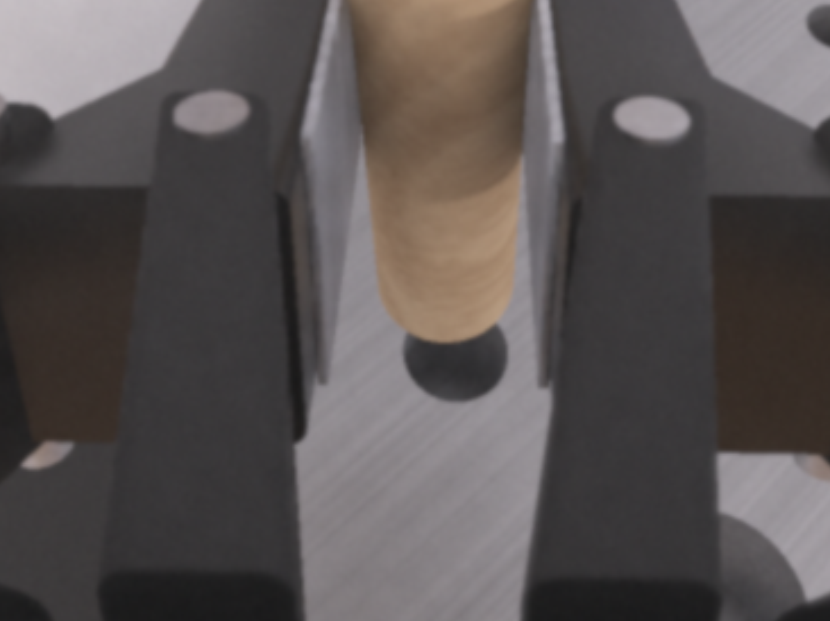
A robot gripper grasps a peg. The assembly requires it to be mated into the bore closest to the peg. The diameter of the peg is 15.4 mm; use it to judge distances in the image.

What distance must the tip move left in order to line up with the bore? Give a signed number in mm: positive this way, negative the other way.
-2.8
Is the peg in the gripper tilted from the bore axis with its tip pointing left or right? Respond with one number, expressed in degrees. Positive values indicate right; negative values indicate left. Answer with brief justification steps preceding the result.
Tip at (445, 279)
30 mm back along its center line: (442, 124)
If it were straight, that would be at (468, 127)
The difference has a component of 26.4 px left
At about 10.53 px/mm, that's 26.4 / 10.53 = 2.5 mm
Its back end leans asin(2.5 / 30) = 5° that way, so its tip points right
=> 5
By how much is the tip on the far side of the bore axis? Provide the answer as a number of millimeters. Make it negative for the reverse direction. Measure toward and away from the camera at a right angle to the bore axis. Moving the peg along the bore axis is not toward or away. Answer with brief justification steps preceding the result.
Tip at (445, 279), bore at (455, 351)
Gap along the axis ≈ 45.1 mm
Pushed straight in, it lands at (422, 432)
Its miss has a component of 85.6 px toward the camera
Scale that way ≈ 6.56 px/mm
Offset = 85.6 / 6.56 = 13.0 mm
=> -13.0
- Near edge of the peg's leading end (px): (434, 341)
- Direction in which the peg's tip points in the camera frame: [0.01, 0.64, 0.77]
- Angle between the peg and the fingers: 70°
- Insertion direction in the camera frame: [-0.08, 0.63, 0.77]
